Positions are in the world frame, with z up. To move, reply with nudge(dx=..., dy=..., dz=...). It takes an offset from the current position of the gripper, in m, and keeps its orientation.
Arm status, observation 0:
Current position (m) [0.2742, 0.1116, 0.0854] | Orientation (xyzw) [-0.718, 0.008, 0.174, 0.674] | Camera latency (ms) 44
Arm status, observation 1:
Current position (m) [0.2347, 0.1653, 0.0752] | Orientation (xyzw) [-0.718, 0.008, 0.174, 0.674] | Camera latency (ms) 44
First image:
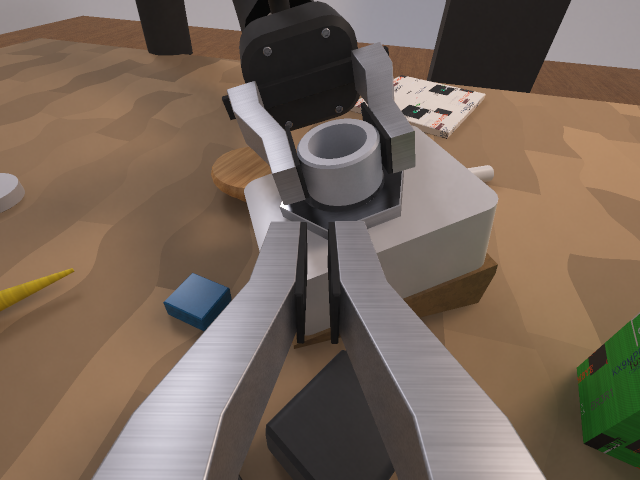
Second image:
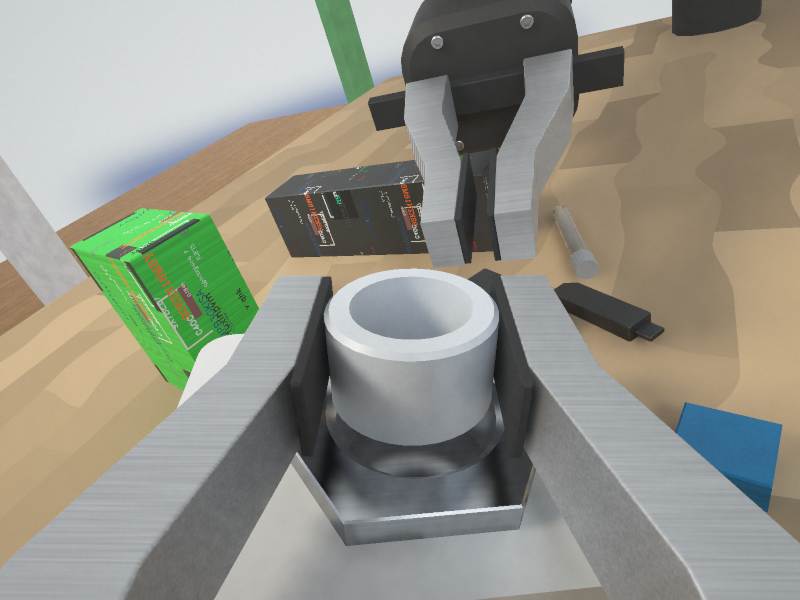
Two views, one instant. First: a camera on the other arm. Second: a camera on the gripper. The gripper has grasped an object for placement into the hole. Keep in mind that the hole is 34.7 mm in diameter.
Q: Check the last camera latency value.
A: 44 ms
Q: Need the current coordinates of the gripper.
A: [0.2347, 0.1653, 0.0752]
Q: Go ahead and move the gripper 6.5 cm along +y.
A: nudge(dx=0.0000, dy=0.0650, dz=0.0000)
